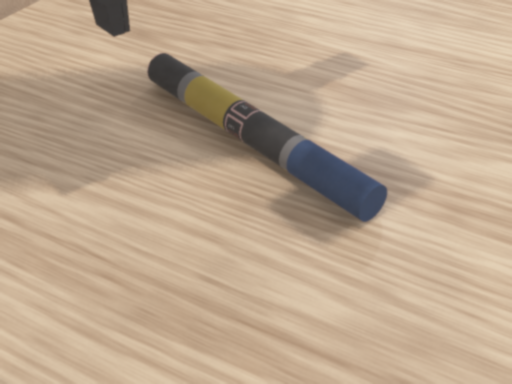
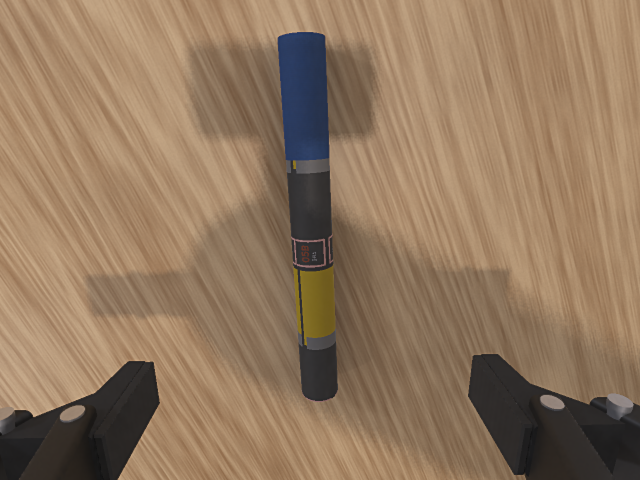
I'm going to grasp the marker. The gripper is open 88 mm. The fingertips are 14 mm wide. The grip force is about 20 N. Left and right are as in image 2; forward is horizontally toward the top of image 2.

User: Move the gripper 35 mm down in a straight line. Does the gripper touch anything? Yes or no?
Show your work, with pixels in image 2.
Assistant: Path of the gripper's tip: (314, 378) to (313, 319)
Height above the table: 59 mm to 24 mm
Nothing is in the way.
Answer: No
